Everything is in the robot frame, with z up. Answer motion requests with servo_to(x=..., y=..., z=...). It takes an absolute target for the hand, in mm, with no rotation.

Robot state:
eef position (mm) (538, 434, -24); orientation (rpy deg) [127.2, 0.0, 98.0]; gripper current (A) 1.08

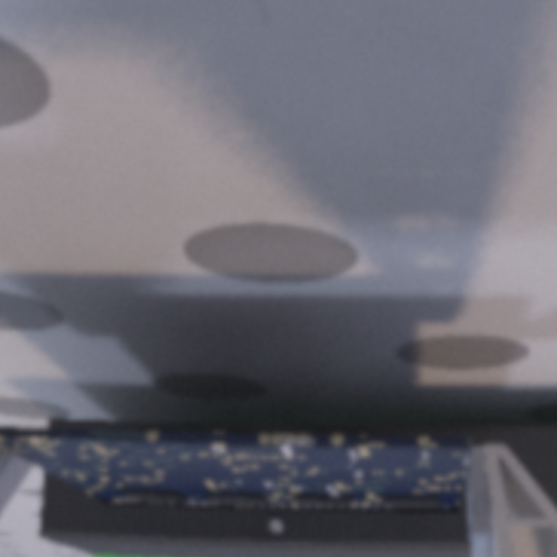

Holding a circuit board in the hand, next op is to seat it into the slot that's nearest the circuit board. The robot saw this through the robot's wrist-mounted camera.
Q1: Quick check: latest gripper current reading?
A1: 1.08 A
